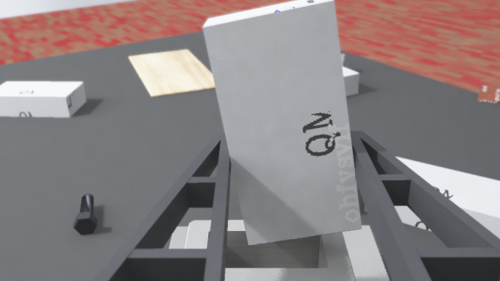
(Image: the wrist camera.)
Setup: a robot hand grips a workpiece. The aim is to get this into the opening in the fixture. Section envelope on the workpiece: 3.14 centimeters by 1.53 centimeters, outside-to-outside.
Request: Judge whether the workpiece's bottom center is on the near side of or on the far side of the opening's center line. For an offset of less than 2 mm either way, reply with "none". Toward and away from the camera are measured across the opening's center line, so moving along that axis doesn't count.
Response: far side
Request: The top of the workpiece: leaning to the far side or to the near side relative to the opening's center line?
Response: far side
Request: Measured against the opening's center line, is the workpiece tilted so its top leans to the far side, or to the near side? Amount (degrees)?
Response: far side, 4.8°
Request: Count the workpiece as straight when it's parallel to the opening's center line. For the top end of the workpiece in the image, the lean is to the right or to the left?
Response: left
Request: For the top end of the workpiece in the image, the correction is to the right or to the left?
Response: right
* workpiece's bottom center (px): (302, 224)
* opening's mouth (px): (265, 248)
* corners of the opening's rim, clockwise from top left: (208, 231), (320, 230), (328, 268), (204, 268)
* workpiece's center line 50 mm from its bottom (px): (273, 55)
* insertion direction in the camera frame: [0.04, 0.89, 0.45]
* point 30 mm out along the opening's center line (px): (264, 156)
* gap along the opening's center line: 6 mm
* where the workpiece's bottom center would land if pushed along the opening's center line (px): (301, 241)
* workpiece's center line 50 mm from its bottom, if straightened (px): (308, 55)
